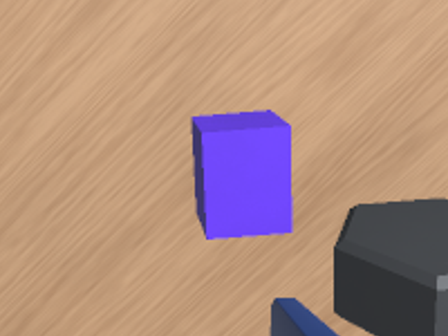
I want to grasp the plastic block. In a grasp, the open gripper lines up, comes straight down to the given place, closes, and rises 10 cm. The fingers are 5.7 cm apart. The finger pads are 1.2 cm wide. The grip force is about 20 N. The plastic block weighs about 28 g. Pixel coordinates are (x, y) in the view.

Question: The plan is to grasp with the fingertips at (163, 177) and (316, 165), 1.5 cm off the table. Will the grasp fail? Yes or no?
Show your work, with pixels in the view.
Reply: Way in: clear.
The fingers overlap it by 1.1 cm from their tips.
Width at the pads: 3.0 cm
Once gripped, the pads press on it head-on.
Weight: about 28 g
Center of mass: (239, 172), 0.1 cm horizontally from the middle of where it's gripped
The pads can hold that.
Answer: No
